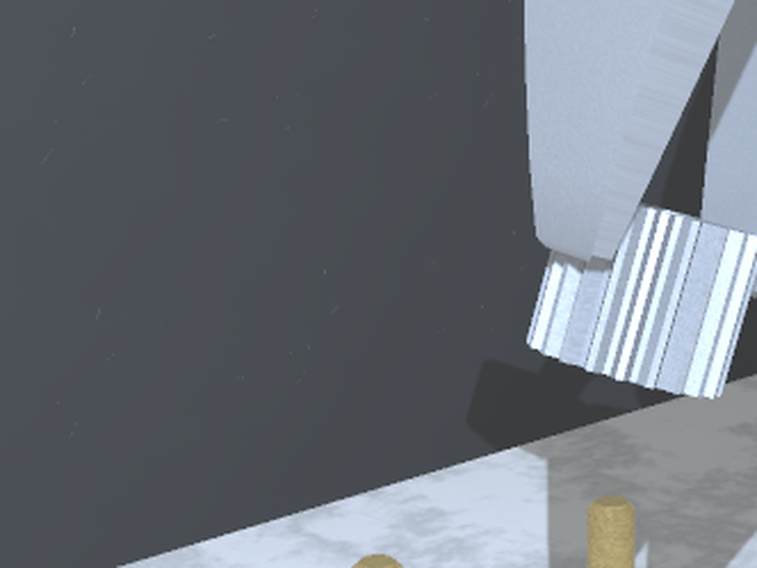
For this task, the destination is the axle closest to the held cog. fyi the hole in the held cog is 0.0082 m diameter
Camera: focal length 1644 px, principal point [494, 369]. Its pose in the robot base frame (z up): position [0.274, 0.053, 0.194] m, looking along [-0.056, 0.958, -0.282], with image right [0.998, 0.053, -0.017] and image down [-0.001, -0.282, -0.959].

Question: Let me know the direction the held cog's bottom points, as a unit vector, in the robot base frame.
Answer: [-0.27, -0.15, -0.95]
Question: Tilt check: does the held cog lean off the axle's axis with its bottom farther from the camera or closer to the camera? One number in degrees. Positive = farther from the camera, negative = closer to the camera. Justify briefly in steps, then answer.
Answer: If it were straight, the held cog would be seen about 74° from end-on
It's seen about 83° from end-on
Its tail end leans 83 - 74 = 9° farther from the camera, so its bottom points closer to the camera
So: -9
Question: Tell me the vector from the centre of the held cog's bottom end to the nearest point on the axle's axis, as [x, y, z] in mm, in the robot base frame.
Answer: [-1.5, -1.0, 0.0]
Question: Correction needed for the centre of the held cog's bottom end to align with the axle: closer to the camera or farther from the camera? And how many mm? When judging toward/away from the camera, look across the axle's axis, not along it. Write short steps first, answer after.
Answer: Bottom at [623, 368], axle at [611, 501]
Gap along the axis ≈ 17.5 mm
Pushed straight on, it lands at [622, 498]
Its miss has a component of 2.9 px farther from the camera
Scale that way ≈ 2.78 px/mm
Offset = 2.9 / 2.78 = 1.0 mm
So: Closer, 1.0 mm
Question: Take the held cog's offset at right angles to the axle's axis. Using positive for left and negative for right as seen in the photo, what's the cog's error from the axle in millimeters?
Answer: -1.5 mm
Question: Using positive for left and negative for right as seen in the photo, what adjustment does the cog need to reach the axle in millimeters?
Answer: +1.5 mm
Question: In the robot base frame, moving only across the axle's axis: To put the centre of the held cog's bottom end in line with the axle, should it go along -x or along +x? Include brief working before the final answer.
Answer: Move right ≈ -1.5 mm, along [1.00, -0.02, 0.00]
Move farther from the camera ≈ -1.1 mm, along [0.02, 1.00, 0.00]
x: -1.5 × 1.0 + -1.1 × 0.02 = -1.5 mm
So: -x
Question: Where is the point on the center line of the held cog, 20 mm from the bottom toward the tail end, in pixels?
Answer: [666, 214]
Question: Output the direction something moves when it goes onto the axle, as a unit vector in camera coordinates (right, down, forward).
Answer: [0.02, 0.96, 0.28]
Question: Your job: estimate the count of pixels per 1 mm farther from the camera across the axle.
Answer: 2.8
